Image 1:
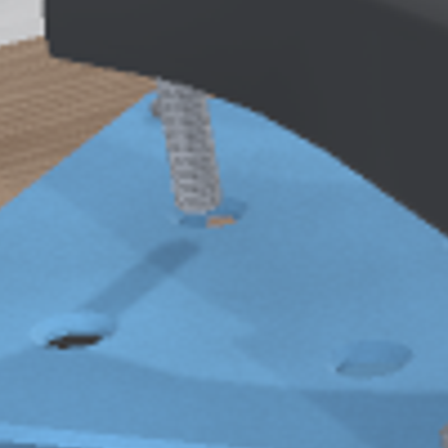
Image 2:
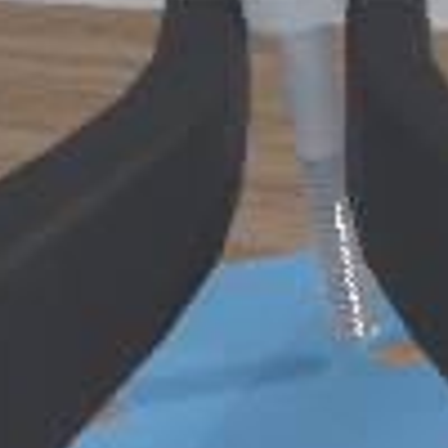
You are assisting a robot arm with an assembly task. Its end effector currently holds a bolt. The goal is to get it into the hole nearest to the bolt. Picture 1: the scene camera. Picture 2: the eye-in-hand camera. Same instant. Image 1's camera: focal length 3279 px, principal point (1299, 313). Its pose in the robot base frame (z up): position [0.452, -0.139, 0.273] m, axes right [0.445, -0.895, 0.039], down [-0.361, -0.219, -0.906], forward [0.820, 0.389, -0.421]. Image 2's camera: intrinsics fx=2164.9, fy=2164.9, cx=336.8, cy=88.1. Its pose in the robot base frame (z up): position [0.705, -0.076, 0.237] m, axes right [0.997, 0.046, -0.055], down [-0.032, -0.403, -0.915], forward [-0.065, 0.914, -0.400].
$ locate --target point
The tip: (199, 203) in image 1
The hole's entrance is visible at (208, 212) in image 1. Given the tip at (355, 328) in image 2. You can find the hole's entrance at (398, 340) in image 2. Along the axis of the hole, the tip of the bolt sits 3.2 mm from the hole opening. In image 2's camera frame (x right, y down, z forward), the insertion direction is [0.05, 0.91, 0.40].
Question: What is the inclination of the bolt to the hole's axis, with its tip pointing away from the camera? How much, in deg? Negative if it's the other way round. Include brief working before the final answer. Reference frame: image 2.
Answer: Tip at (355, 328)
30 mm back along its center line: (304, 52)
If it were straight, that would be at (338, 43)
The difference has a component of 4.6 px nearer to the camera
At about 4.19 px/mm, that's 4.6 / 4.19 = 1.1 mm
Its upper end leans asin(1.1 / 30) = 2° that way, so its tip points further from the camera
Final answer: 2
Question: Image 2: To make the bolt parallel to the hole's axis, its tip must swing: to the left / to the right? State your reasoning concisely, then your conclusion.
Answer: Tip at (355, 328)
30 mm back along its center line: (304, 52)
If it were straight, that would be at (338, 43)
The difference has a component of 34.4 px to the left
At about 10.94 px/mm, that's 34.4 / 10.94 = 3.1 mm
Its upper end leans asin(3.1 / 30) = 6° that way, so its tip points to the right
Final answer: left
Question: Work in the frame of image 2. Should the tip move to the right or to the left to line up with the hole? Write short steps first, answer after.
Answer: Tip at (355, 328), hole at (398, 340)
Gap along the axis ≈ 3.2 mm
Pushed straight in, it lands at (357, 357)
Its miss has a component of 42.4 px to the left
Scale that way ≈ 10.17 px/mm
Offset = 42.4 / 10.17 = 4.2 mm
Final answer: right
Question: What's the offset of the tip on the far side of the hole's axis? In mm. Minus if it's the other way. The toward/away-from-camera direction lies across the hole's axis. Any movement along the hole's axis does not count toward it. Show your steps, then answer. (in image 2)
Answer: Image 2: tip at (355, 328), hole at (398, 340)
Image 1: tip at (199, 203), hole at (208, 212)
Let g be the gap along the axis, d the offset away from image 2's camera, and s the offset to the right in image 2
s ≈ -4.2 mm
In image 2 it looks 1.4 mm out along the axis: 0.86 g + 0.5 d + 0.01 s = 1.4
In image 1 it looks -0.8 mm across the axis (right is positive): -0.74 d + 0.67 s = -0.8
Solving: g = 3.3 mm, d = -2.7 mm
Final answer: -2.7
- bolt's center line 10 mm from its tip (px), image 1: (186, 120)
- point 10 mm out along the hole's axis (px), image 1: (199, 126)
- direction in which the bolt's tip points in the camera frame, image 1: [-0.03, 0.85, 0.52]
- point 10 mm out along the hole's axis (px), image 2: (394, 251)
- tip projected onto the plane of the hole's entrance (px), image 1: (202, 230)
